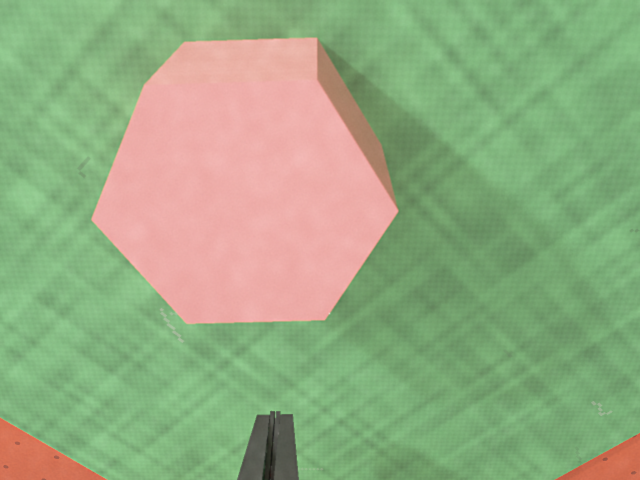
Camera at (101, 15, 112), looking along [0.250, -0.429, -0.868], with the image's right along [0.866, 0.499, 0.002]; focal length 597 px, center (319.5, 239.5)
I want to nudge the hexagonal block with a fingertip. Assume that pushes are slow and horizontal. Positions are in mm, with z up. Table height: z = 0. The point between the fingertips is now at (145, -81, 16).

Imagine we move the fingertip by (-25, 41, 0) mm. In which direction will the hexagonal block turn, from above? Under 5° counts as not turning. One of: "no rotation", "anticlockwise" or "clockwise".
no rotation
